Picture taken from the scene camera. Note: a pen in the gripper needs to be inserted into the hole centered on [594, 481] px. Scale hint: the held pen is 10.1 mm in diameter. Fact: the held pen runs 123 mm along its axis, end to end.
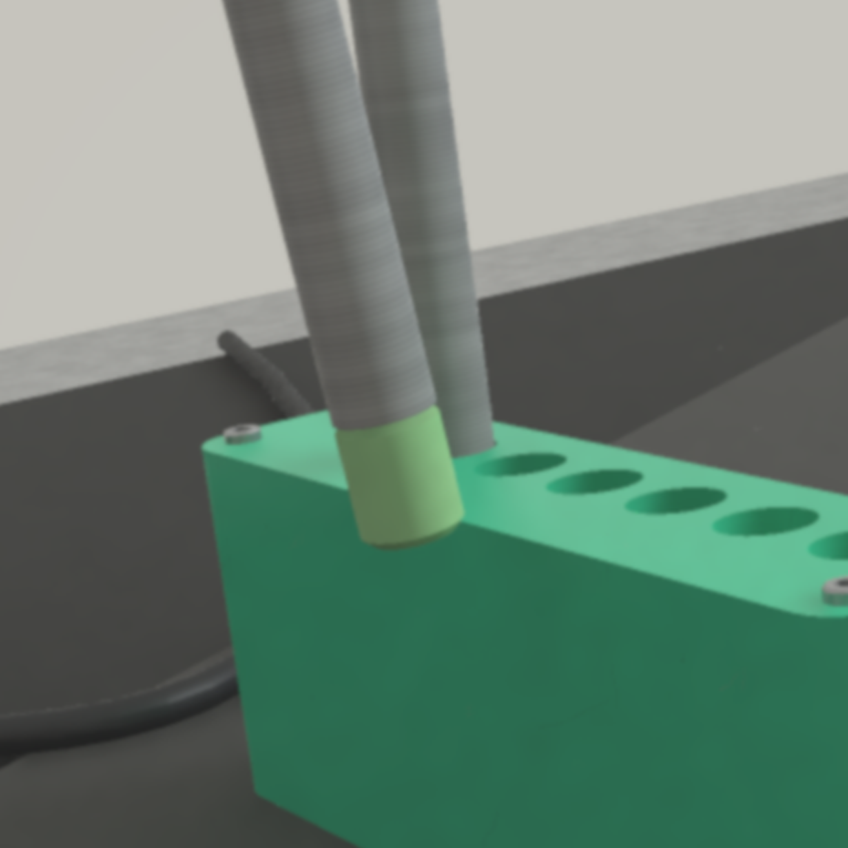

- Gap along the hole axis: 4.2 mm
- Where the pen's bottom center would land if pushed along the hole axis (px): (420, 576)
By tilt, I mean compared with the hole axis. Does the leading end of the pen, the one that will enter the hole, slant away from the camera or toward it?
away
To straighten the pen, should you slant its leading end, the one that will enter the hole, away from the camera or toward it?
toward
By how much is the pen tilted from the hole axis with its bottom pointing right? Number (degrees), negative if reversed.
+6
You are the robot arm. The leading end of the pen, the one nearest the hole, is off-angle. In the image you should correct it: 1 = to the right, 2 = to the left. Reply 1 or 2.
2
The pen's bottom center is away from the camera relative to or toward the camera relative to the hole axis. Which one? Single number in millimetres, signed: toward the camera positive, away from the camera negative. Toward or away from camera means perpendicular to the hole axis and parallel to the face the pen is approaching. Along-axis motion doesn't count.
+29.8
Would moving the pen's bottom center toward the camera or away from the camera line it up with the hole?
Away
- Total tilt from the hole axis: 7°
